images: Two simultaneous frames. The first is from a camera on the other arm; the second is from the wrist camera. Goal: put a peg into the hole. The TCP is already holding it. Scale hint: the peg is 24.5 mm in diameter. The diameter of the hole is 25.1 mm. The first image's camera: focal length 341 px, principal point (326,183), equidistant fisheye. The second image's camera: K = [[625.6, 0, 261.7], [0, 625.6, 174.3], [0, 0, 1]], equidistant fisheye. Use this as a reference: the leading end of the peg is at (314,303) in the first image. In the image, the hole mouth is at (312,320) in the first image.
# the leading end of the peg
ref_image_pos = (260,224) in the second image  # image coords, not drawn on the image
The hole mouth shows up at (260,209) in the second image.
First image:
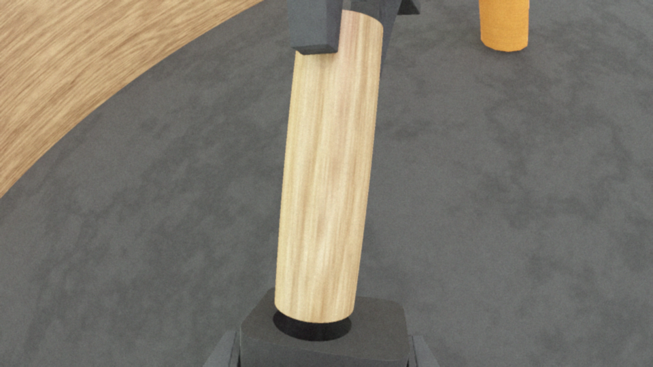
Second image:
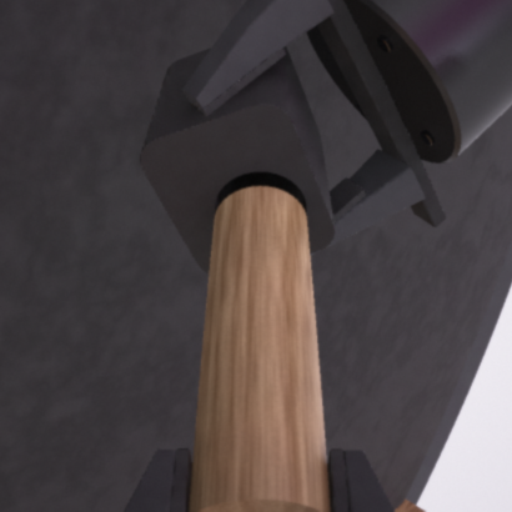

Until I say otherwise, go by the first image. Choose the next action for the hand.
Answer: It's lined up and straight, so push it straight in.
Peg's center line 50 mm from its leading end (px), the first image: (330,140)
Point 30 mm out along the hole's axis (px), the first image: (321,230)
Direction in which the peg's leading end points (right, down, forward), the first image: [-0.10, 0.99, 0.10]
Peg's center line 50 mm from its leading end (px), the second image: (260,375)
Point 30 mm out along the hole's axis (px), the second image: (260,287)
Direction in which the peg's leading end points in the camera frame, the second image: [0.00, -0.56, 0.83]
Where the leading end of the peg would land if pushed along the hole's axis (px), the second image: (260,209)
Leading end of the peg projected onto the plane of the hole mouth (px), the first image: (312,320)
